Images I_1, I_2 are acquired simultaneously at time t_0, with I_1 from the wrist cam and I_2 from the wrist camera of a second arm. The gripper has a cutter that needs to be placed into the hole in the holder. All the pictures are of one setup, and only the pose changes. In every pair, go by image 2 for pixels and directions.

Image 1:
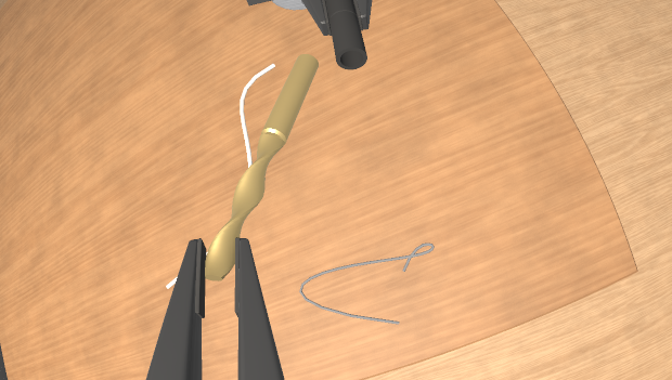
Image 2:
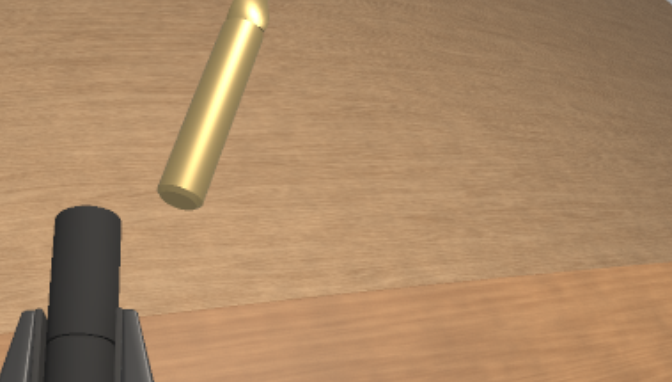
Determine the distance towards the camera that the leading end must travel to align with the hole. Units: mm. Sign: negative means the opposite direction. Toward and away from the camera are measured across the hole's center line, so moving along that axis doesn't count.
-5
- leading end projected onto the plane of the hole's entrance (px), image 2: [178, 209]
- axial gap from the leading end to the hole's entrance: 2 mm

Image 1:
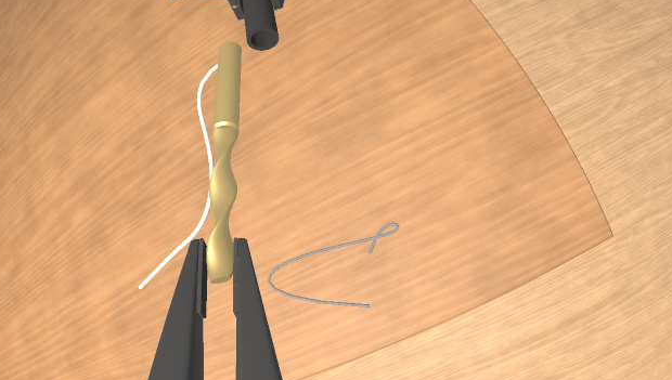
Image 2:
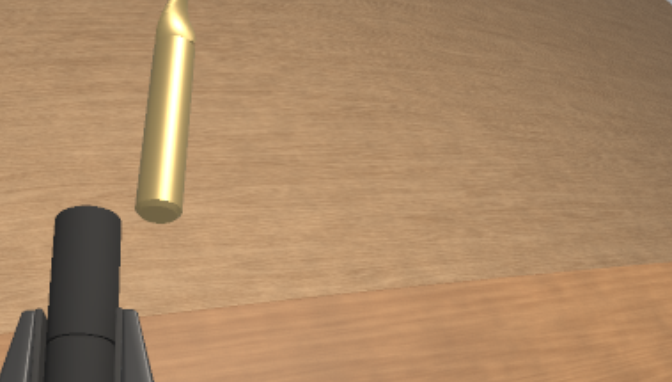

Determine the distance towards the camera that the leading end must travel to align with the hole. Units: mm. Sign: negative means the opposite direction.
-2
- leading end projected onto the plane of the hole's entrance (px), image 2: [158, 219]
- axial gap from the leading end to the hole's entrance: 1 mm

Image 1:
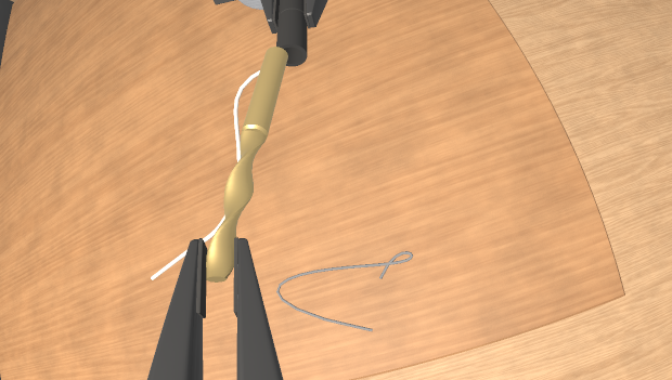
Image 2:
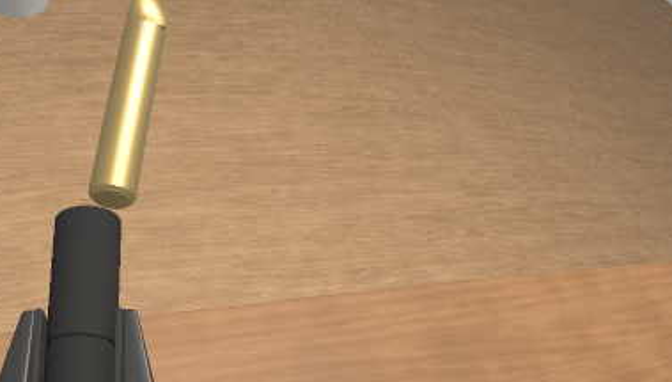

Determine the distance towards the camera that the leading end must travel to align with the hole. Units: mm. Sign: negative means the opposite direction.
-5
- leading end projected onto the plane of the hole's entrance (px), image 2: [110, 210]
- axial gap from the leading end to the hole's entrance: 2 mm

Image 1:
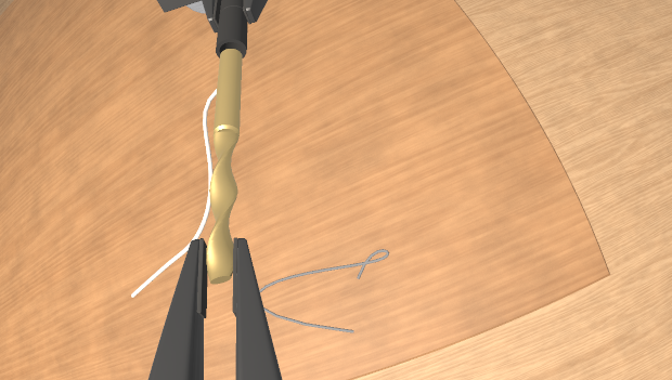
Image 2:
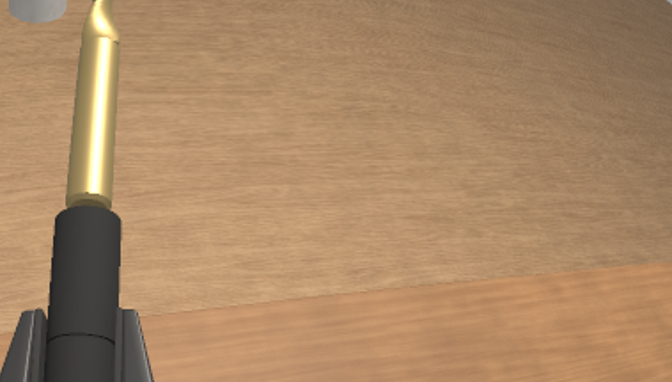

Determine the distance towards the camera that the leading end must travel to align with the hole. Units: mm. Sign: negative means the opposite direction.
0
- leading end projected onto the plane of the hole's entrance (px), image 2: [87, 222]
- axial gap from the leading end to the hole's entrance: 3 mm

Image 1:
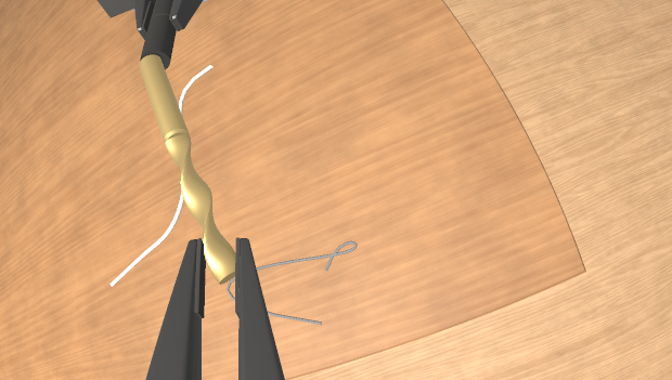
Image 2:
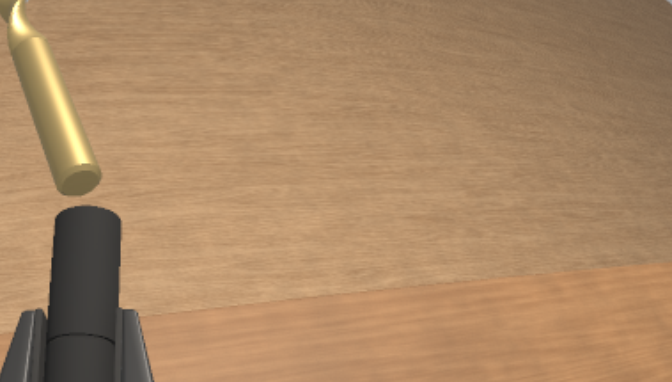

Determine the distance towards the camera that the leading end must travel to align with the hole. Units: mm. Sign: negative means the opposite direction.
-5
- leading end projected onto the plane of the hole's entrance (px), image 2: [78, 209]
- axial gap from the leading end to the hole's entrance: 5 mm

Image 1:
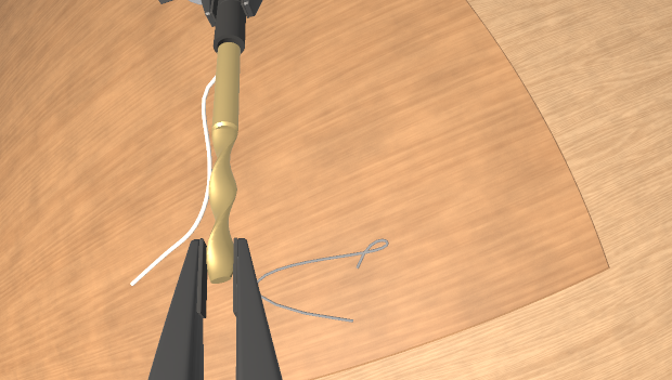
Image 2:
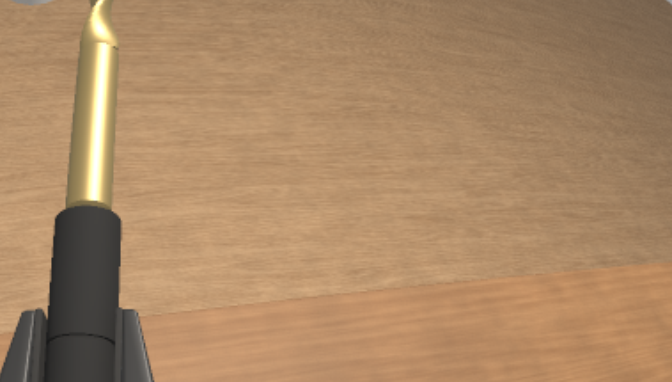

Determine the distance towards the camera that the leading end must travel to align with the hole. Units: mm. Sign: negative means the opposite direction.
0
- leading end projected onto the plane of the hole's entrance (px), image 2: [87, 222]
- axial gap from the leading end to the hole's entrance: 1 mm
